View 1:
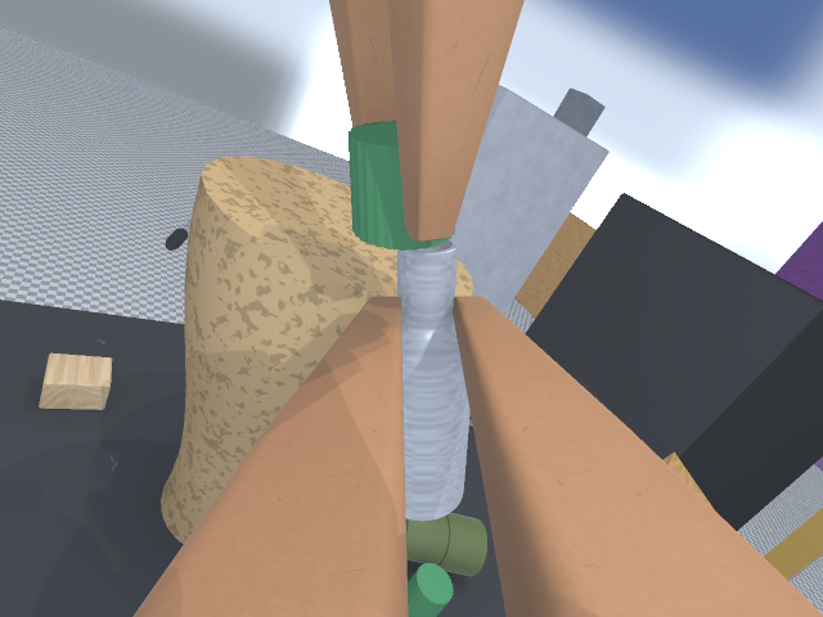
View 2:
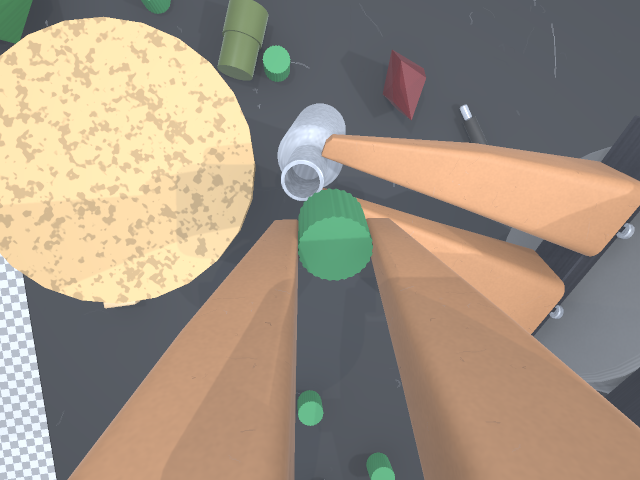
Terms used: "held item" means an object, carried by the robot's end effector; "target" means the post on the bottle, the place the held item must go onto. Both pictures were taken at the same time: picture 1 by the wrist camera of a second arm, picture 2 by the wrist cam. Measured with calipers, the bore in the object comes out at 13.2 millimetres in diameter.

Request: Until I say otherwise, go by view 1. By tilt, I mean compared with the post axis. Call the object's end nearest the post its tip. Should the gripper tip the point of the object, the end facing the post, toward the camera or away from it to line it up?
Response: Toward the camera

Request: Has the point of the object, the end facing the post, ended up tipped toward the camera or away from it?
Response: Away from it

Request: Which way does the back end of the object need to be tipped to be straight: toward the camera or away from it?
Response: The back end needs to be tipped away from the camera.

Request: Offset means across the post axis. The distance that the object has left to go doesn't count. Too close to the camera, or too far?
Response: Too close.

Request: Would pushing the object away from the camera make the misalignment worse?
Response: No

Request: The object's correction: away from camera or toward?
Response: Away from the camera.

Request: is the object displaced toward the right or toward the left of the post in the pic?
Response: toward the left

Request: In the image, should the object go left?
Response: No
